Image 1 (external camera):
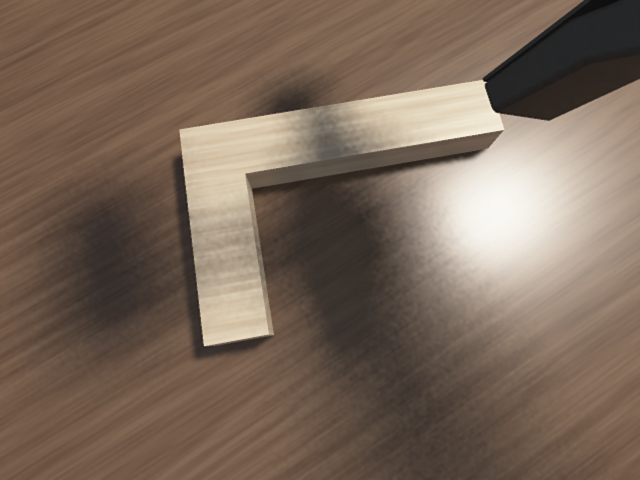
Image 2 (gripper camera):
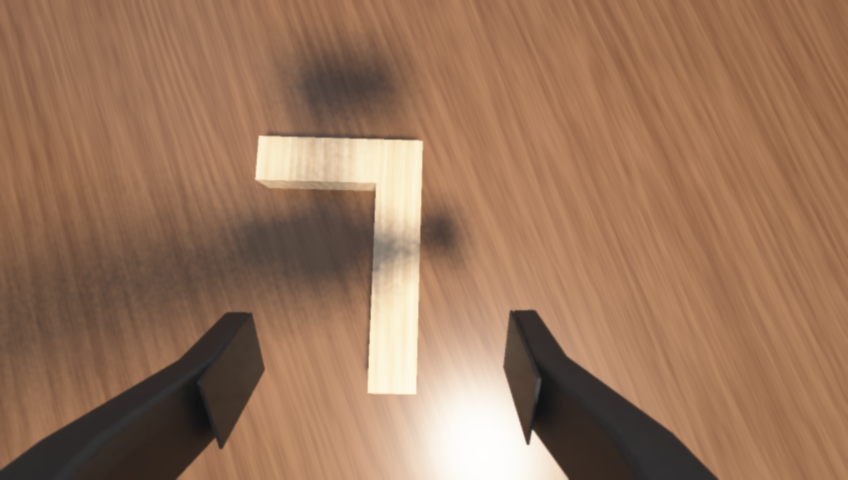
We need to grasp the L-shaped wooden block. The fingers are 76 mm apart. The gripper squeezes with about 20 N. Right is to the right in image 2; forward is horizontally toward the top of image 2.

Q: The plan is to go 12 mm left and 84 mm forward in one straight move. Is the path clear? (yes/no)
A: yes
